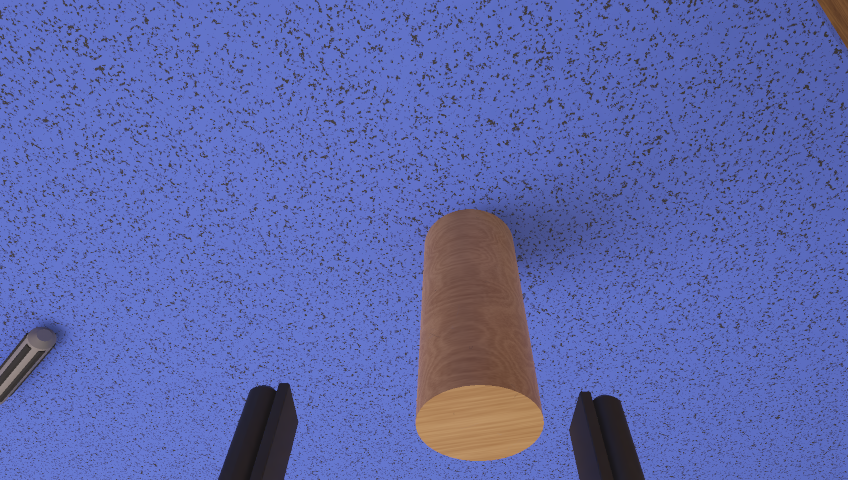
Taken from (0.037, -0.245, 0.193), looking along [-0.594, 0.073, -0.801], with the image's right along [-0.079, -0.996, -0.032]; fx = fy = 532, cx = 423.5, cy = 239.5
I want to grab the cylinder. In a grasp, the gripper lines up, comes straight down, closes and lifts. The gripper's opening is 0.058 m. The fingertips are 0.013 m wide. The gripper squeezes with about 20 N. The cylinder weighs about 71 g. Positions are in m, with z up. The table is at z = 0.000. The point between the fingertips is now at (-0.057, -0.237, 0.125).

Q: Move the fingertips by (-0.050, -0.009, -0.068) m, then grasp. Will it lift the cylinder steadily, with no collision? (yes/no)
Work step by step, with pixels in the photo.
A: Open fingertips: (392, 328) and (551, 332)
Their height above the table: 0.057 m
Way in: clear.
The fingers overlap it by 0.036 m from their tips.
Width at the pads: 0.039 m
Once gripped, the pads press on it head-on.
Weight: about 71 g
Center of mass: (473, 319), 0.005 m horizontally from the middle of where it's gripped
The pads can hold that.
Answer: yes
